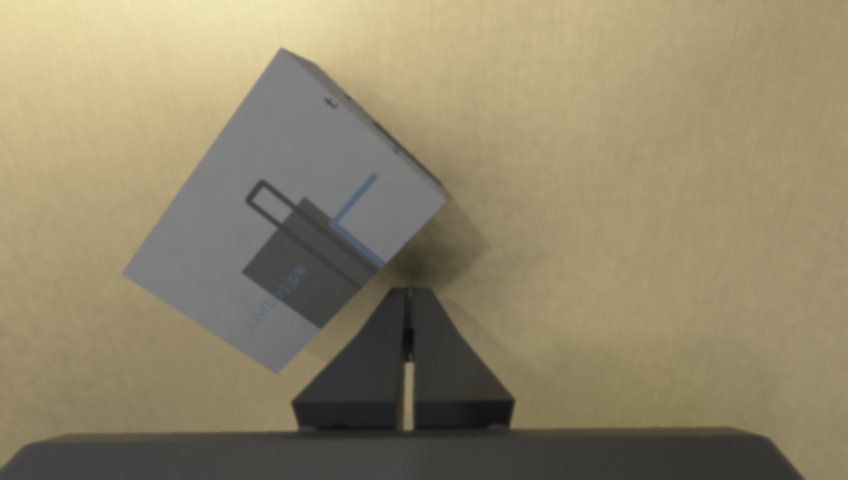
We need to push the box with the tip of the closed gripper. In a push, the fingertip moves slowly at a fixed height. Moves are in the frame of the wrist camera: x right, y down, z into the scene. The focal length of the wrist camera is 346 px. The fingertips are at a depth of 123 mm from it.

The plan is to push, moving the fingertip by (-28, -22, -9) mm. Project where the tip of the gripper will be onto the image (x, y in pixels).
(326, 240)

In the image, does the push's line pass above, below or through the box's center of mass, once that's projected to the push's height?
Through it

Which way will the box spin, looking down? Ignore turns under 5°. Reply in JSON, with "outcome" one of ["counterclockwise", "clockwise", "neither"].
{"outcome": "neither"}

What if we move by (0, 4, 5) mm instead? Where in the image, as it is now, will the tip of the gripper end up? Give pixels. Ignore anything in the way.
(411, 312)
